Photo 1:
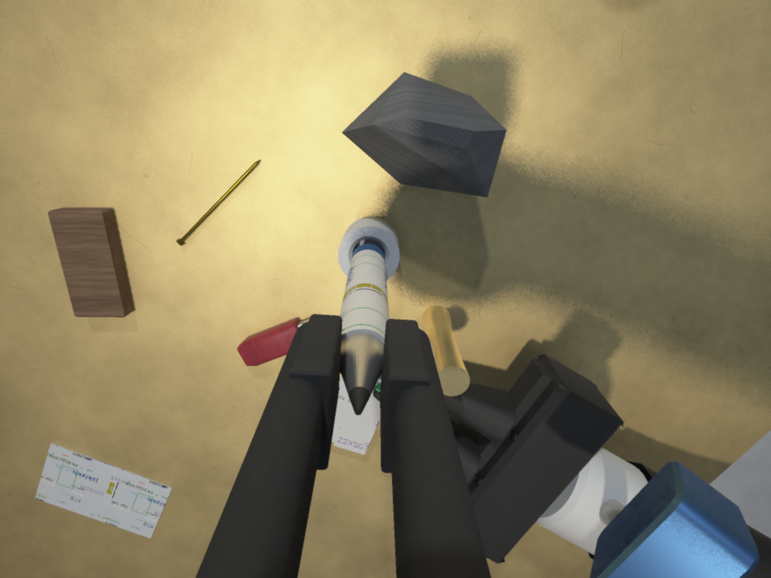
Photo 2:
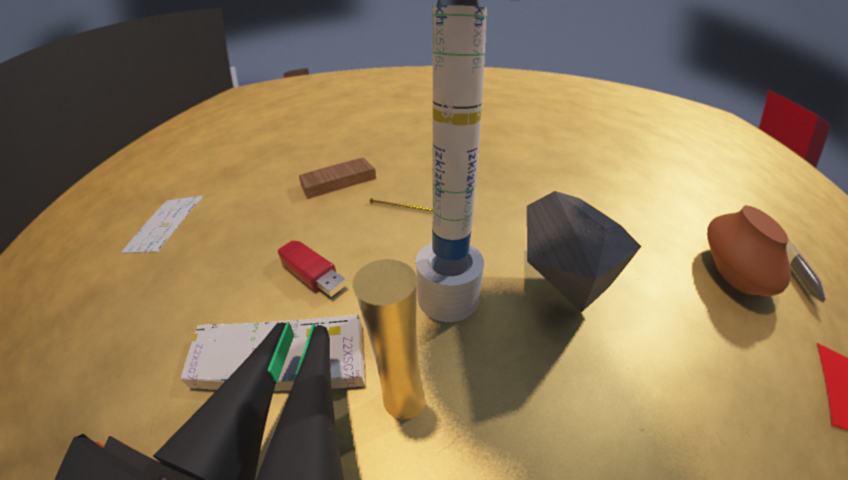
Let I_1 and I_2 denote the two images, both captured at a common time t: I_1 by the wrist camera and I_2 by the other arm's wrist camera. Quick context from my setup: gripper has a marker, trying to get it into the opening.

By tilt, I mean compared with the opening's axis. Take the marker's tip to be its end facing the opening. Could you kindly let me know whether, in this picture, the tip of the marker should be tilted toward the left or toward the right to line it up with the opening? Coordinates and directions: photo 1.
The tip should be tilted toward the right.
